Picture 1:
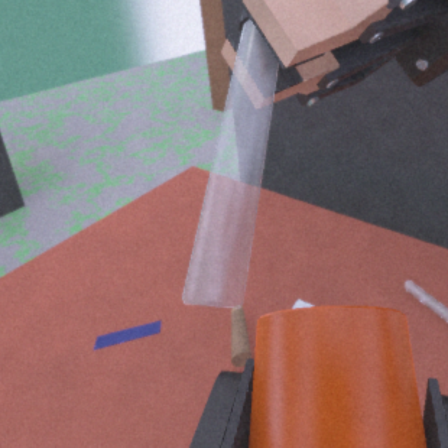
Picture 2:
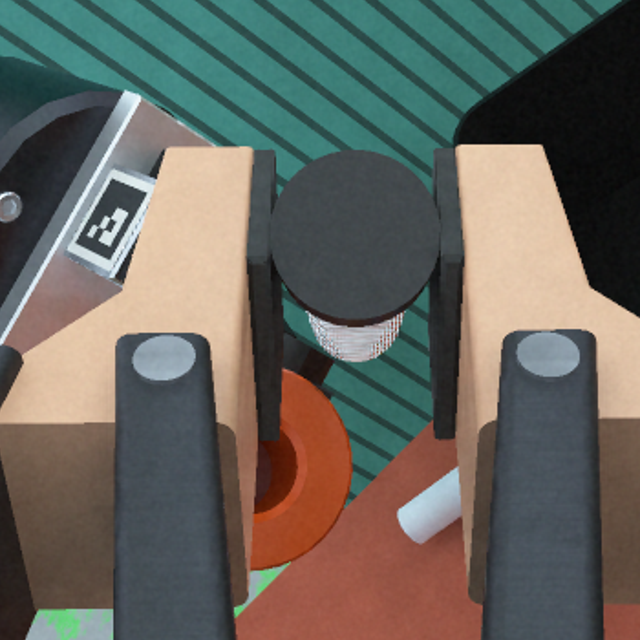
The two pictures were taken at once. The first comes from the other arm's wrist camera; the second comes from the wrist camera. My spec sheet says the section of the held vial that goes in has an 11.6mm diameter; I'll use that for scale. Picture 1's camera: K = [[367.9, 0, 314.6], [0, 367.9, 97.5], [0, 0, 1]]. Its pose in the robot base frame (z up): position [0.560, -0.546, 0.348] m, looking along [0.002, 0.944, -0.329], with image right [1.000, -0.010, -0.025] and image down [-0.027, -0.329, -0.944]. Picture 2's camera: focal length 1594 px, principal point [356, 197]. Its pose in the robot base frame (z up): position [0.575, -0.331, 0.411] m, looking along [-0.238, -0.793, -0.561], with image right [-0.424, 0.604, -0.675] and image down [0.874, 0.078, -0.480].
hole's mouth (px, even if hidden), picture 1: [331, 318]
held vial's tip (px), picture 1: [212, 306]
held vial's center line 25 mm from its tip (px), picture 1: [235, 179]
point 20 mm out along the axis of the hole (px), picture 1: [326, 209]
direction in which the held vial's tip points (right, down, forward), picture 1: [-0.07, 0.85, -0.52]
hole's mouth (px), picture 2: [251, 465]
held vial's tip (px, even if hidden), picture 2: [355, 317]
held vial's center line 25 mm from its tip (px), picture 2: [355, 297]
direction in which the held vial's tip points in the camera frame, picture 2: [0.00, 0.16, 0.99]
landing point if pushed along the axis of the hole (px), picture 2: [352, 320]
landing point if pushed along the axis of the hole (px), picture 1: [209, 325]
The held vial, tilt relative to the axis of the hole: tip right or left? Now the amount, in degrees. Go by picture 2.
8.7° right
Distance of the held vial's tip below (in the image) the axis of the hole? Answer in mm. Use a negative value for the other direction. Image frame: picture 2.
-19
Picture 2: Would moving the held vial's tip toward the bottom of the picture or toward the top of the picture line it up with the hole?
down
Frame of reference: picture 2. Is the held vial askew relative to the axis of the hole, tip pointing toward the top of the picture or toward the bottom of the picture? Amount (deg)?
1.7° up
